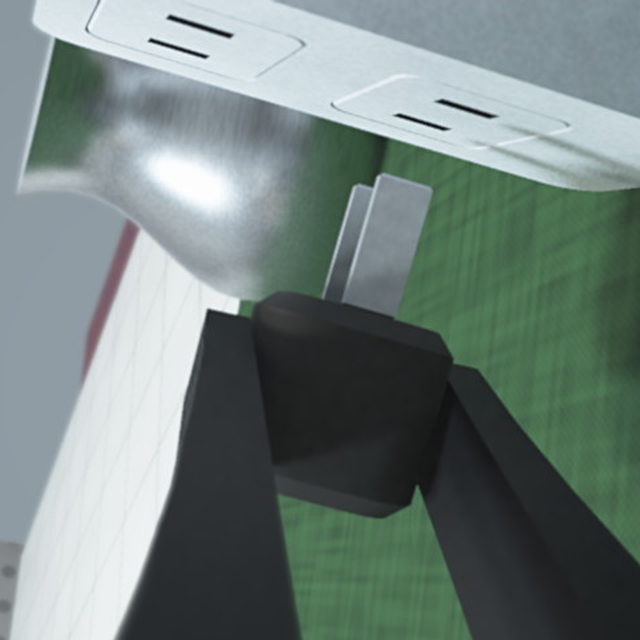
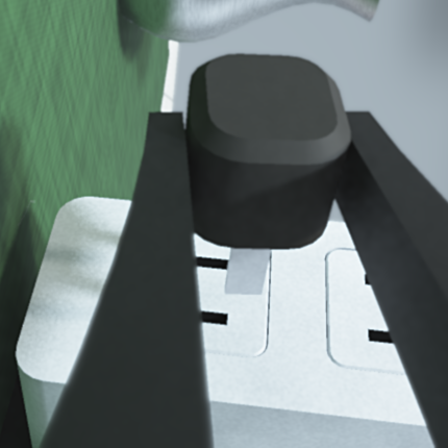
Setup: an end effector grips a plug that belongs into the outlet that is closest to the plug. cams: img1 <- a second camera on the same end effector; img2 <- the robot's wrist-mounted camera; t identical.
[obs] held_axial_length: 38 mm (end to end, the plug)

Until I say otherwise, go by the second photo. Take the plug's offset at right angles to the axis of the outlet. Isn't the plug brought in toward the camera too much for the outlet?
Yes

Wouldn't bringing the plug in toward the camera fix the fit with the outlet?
No

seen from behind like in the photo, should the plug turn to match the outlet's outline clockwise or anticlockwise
clockwise

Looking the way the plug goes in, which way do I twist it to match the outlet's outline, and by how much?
Clockwise, 8°

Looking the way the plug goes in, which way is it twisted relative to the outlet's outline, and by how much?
Counterclockwise, 8°

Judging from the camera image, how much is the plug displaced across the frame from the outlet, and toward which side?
5 mm toward the right

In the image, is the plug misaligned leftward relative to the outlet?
No

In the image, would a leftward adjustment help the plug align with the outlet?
Yes

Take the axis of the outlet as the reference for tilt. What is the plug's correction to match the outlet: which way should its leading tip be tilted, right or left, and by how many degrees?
Right, 2 degrees
